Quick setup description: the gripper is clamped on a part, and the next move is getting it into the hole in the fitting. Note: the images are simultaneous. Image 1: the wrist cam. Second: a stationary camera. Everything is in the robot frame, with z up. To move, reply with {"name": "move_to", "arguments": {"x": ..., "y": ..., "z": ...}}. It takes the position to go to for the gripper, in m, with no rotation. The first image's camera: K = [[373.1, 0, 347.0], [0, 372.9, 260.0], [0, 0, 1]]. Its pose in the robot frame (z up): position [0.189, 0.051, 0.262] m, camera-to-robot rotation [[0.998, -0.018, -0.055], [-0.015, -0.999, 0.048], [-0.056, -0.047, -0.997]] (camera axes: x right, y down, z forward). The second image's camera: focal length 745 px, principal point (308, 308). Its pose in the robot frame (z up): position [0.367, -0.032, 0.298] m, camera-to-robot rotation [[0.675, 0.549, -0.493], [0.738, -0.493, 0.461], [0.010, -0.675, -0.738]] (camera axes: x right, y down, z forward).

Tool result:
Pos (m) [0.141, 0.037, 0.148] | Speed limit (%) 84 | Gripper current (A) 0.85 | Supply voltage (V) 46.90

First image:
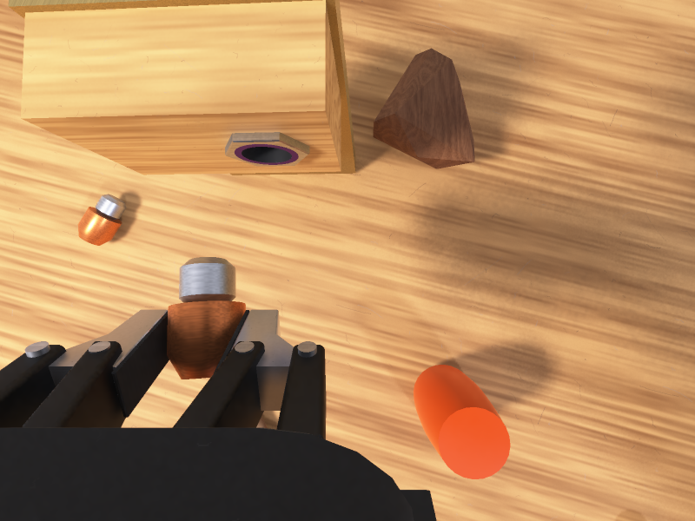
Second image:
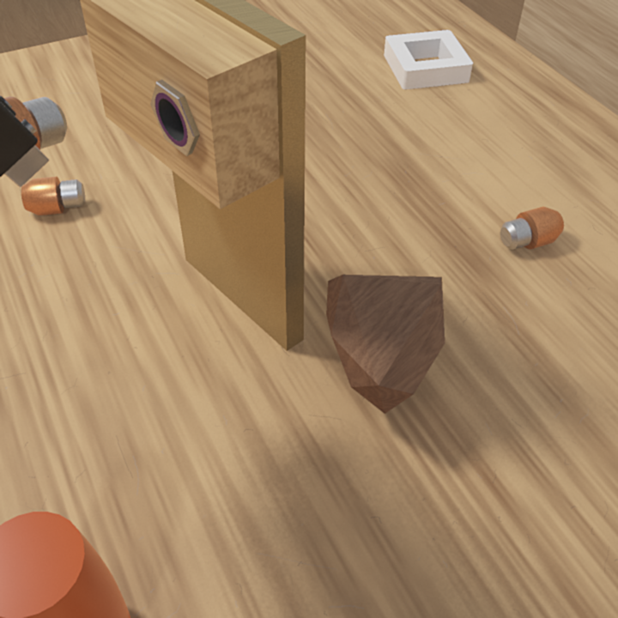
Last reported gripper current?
0.85 A

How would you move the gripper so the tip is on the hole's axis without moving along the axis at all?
{"name": "move_to", "arguments": {"x": 0.157, "y": 0.037, "z": 0.140}}
